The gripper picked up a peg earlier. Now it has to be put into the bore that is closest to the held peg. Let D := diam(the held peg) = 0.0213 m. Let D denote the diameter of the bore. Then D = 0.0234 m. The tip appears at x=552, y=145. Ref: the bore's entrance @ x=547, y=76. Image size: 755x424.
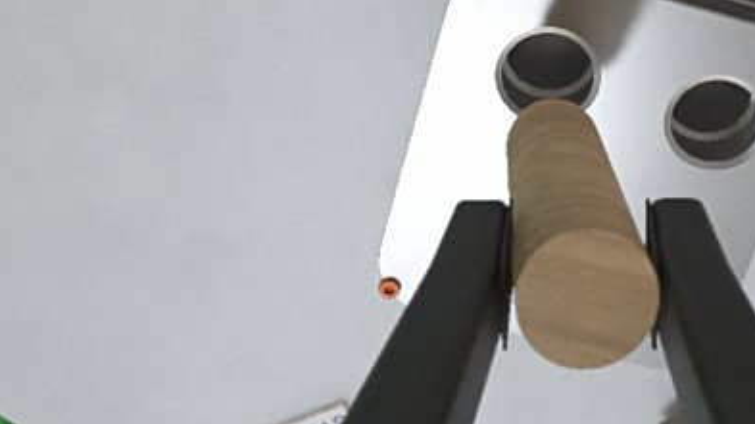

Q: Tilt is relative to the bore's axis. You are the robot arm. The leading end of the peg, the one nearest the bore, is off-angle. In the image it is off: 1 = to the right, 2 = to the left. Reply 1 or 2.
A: 2

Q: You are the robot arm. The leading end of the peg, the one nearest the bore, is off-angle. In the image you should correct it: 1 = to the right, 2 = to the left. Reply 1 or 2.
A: 1

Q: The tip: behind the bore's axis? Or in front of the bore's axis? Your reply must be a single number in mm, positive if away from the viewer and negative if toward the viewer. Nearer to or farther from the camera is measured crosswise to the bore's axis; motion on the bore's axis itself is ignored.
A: 4

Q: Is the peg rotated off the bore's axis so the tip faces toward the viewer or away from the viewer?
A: away

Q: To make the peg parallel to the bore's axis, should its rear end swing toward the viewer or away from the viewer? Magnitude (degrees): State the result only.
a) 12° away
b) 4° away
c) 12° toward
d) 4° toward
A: a

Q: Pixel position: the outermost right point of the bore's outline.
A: x=594, y=79

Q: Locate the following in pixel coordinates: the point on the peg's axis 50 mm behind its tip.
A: x=572, y=231

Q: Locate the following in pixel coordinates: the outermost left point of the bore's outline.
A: x=500, y=74

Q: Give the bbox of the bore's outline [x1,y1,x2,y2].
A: [501, 33, 594, 118]

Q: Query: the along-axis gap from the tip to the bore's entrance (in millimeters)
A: 27 mm

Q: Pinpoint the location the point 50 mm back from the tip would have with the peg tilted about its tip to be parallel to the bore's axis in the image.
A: x=545, y=288

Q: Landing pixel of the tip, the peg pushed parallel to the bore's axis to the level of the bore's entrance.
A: x=555, y=91
